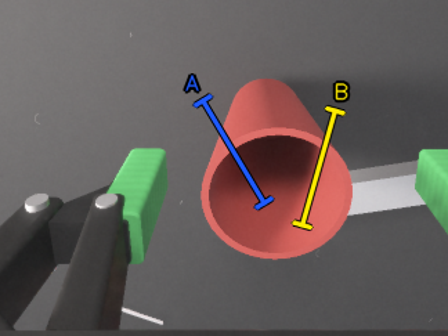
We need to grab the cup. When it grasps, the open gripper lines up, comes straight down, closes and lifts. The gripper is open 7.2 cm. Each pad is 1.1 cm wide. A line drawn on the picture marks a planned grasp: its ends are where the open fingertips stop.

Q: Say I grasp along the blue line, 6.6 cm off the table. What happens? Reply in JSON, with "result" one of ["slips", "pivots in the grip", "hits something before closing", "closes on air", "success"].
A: {"result": "hits something before closing"}
